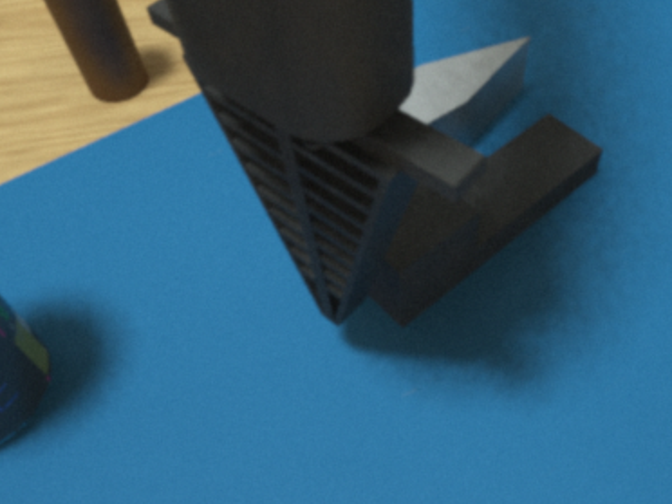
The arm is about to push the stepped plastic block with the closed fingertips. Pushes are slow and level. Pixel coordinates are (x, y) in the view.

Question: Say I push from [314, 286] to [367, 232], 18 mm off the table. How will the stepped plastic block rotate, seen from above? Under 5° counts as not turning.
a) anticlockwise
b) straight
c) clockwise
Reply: c
